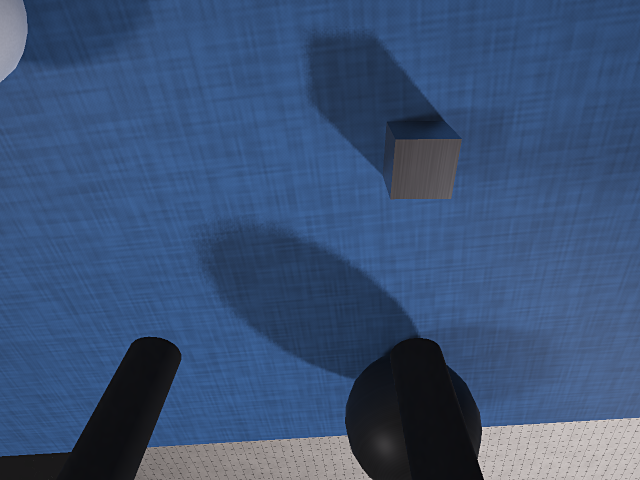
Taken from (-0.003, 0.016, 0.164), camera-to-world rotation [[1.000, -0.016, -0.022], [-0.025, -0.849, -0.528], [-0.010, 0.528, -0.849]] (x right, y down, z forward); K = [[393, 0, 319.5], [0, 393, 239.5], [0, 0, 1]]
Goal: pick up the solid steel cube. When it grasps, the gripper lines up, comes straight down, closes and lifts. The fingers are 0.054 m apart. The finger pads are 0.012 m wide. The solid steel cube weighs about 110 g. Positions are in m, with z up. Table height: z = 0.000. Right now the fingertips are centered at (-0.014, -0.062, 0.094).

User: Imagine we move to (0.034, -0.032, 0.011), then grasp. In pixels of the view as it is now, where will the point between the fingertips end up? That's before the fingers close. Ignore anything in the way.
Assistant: (420, 136)

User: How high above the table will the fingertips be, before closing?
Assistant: 0.011 m

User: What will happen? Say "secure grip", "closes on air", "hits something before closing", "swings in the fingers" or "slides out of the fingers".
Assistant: secure grip

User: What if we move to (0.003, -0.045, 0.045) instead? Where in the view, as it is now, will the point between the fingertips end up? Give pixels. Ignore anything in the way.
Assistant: (343, 206)

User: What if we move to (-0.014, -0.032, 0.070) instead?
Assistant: (284, 208)

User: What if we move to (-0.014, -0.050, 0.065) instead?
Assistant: (290, 253)
